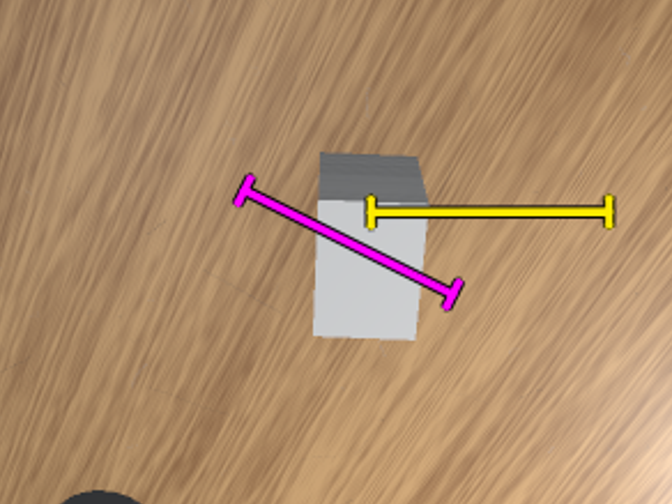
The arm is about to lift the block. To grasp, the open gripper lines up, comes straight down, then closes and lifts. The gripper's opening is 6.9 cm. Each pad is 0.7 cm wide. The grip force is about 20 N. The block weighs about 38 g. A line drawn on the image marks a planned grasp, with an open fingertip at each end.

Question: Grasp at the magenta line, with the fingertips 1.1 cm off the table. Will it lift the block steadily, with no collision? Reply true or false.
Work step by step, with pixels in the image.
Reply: Open fingertips: [244, 190] and [452, 294]
Way in: clear.
The fingers overlap it by 2.8 cm from their tips.
Width at the pads: 3.3 cm
Once gripped, the pads press on it about 20° from head-on.
Weight: about 38 g
Center of mass: [366, 243], 0.5 cm horizontally from the middle of where it's gripped
The pads can hold that.
Answer: true
